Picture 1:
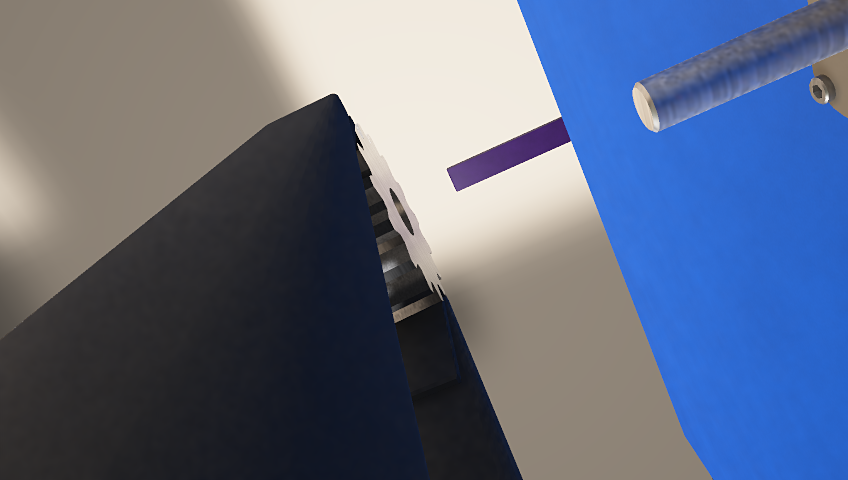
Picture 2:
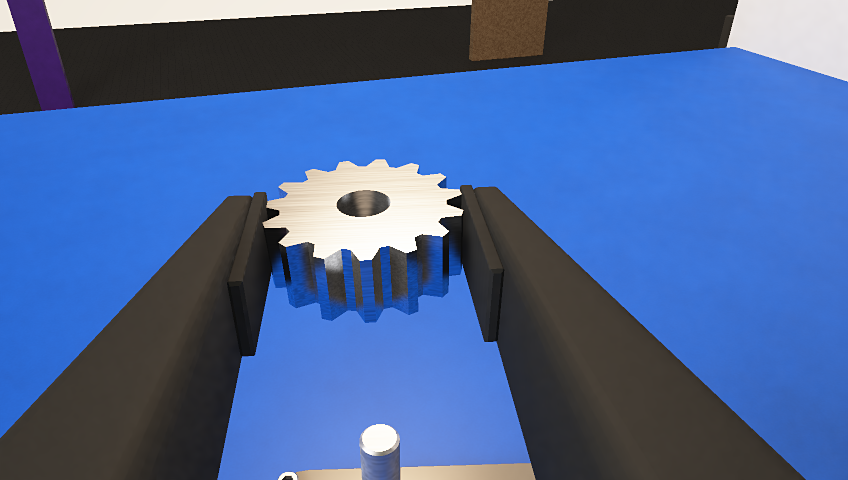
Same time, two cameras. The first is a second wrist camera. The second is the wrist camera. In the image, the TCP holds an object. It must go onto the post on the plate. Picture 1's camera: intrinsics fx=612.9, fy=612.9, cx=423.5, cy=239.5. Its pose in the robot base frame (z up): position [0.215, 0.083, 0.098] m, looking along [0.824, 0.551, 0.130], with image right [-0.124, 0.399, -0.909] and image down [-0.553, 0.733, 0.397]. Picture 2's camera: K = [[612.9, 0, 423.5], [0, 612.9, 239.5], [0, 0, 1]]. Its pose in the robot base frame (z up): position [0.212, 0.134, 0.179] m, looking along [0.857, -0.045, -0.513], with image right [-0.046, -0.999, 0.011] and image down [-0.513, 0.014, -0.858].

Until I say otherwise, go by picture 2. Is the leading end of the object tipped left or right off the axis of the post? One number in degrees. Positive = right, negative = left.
+1.7

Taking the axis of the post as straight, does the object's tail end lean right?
No

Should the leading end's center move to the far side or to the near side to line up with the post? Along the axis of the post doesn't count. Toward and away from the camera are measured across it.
Near side

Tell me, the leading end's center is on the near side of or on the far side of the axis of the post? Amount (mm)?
3.3 mm to the far side

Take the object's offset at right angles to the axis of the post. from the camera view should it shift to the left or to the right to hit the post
to the right

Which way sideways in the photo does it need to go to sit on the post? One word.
right

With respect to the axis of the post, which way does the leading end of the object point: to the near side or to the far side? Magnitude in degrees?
2.1 degrees to the far side

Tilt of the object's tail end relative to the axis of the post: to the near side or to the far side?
Near side
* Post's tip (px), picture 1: [642, 109]
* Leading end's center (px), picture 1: [401, 211]
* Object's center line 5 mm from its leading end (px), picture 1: [378, 223]
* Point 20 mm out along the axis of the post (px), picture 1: [533, 157]
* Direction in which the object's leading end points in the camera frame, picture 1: [0.89, -0.44, -0.11]
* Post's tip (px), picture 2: [379, 437]
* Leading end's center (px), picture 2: [368, 260]
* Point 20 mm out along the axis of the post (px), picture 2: [377, 371]
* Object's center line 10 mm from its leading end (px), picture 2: [364, 216]
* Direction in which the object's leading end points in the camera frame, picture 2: [0.02, 0.84, 0.55]
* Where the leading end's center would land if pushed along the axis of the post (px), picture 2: [375, 426]
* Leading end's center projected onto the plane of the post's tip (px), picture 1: [636, 107]

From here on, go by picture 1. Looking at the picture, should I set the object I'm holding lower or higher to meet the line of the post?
lower
